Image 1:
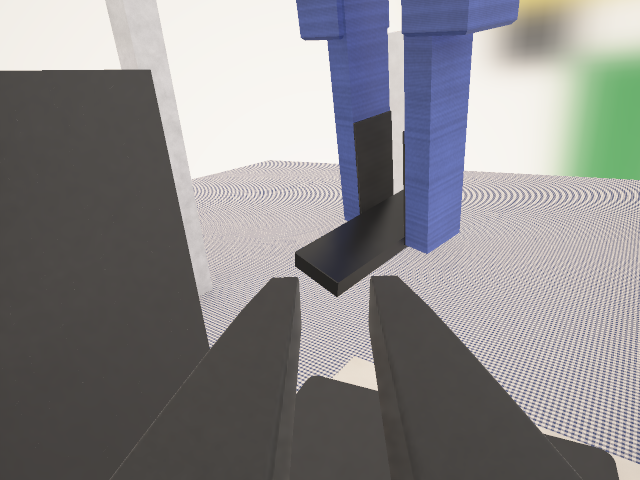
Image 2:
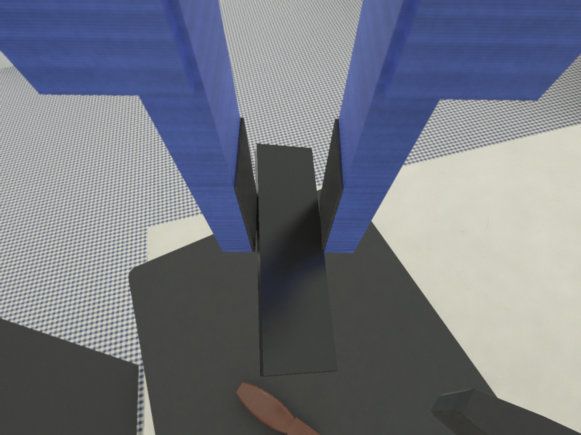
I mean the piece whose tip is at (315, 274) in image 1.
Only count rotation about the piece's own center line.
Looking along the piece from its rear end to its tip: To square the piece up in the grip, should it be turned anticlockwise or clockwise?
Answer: Clockwise

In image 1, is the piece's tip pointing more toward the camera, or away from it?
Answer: Toward

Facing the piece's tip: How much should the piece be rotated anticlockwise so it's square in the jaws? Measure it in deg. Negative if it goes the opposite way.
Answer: 12

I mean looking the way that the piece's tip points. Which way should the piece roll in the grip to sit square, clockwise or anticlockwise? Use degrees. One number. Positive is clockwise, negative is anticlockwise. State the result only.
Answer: 12

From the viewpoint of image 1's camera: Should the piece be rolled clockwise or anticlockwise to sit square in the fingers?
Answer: Anticlockwise
